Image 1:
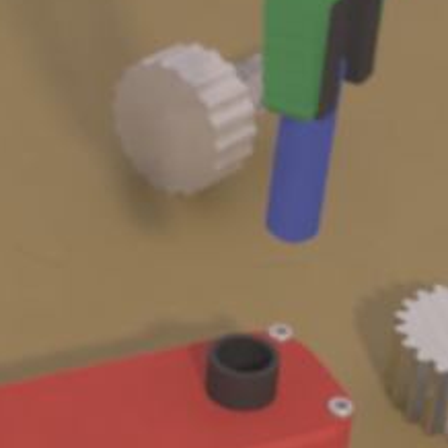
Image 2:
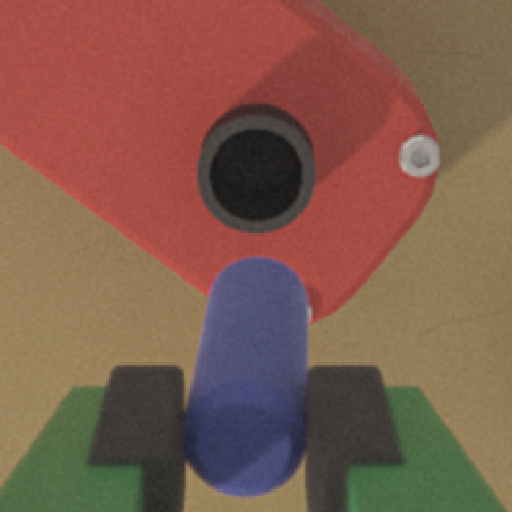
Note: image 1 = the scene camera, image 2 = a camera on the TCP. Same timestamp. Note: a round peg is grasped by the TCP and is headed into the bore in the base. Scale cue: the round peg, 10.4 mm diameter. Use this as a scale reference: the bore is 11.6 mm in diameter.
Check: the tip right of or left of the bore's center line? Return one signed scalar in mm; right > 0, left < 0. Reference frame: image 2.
1

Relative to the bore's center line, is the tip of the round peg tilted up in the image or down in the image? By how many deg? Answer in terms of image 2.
up, 2 deg

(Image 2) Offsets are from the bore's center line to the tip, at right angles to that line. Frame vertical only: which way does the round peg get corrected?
Toward the top
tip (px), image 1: (291, 231)
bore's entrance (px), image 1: (244, 355)
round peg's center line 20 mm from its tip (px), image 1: (304, 141)
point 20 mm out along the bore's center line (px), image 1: (253, 272)
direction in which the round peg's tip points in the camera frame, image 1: [-0.07, 0.83, 0.55]
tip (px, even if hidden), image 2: (258, 300)
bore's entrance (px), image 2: (256, 175)
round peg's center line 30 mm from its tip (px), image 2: (247, 408)
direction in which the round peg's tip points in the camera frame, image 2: [0.04, -0.38, 0.93]
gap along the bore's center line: 32 mm
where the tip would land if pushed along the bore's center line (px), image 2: (260, 228)
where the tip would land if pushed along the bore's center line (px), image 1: (275, 364)

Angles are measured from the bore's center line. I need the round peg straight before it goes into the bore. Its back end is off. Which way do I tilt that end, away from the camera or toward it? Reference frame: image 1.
Away from the camera.

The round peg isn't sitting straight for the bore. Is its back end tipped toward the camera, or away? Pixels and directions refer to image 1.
Toward

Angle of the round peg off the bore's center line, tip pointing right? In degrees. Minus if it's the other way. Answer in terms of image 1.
-1
